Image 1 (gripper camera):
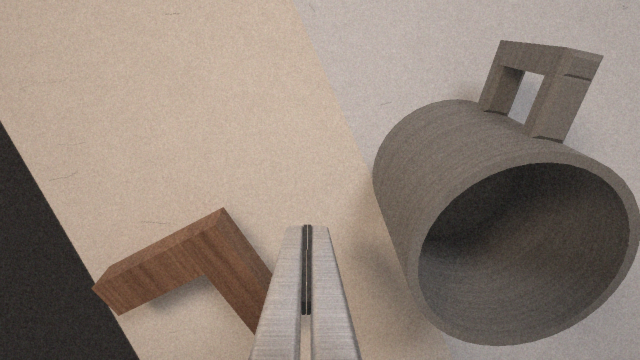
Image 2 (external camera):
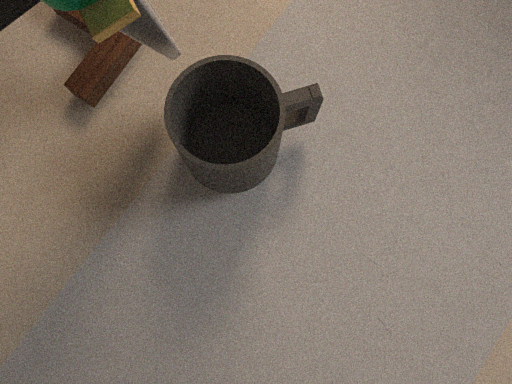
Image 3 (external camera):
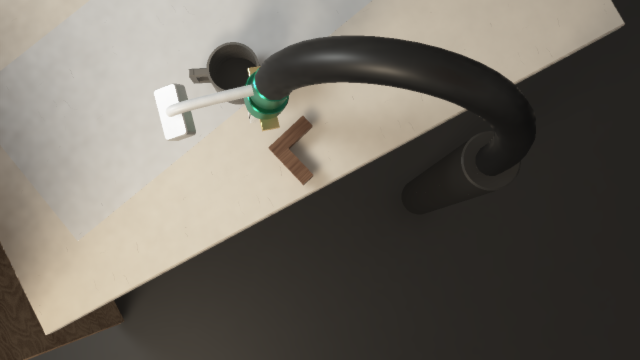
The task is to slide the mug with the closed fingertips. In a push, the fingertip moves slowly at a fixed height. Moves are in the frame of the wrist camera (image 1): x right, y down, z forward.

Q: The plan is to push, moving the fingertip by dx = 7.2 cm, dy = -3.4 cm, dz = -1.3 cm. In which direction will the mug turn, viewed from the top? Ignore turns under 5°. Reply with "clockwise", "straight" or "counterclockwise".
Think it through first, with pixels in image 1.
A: The push goes from [307, 230] to [497, 143].
In image 1, it goes mostly right.
The center of mass is at [474, 188]. Projected to the push's height, it's at [487, 201].
The push's line passes above the center of mass.
Pushing right, above the center of mass, turns it clockwise.
Answer: clockwise
